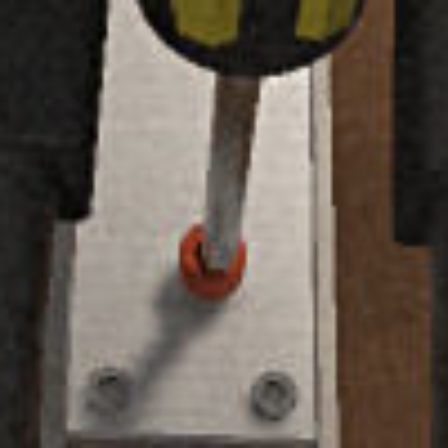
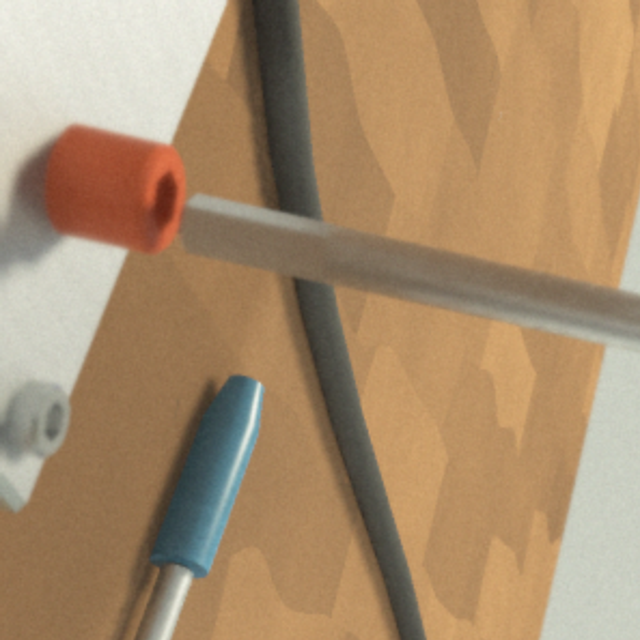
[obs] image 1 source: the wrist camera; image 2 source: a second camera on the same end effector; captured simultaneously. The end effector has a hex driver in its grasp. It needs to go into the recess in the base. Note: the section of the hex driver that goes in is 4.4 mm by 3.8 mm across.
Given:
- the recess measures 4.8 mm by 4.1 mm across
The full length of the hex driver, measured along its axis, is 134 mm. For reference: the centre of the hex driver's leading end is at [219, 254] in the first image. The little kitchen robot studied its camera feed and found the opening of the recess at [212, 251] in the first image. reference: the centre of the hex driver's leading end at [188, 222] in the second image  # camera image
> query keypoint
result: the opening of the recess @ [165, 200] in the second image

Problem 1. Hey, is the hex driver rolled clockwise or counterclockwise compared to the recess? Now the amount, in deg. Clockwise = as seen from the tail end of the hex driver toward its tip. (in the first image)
3° clockwise
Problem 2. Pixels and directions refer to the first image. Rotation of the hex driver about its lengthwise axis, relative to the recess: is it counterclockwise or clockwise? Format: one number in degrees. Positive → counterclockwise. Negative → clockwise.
-3
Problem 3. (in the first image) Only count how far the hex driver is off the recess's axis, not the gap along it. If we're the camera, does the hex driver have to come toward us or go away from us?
away from us
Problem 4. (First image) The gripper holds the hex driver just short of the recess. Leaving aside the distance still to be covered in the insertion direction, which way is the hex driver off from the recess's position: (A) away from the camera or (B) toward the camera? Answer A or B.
B
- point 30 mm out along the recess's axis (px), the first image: [222, 157]
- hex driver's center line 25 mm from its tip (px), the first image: [227, 177]
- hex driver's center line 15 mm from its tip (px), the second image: [402, 270]
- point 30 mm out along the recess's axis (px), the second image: [587, 295]
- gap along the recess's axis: 2 mm
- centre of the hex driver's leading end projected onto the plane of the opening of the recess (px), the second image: [163, 216]
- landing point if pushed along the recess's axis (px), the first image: [218, 259]
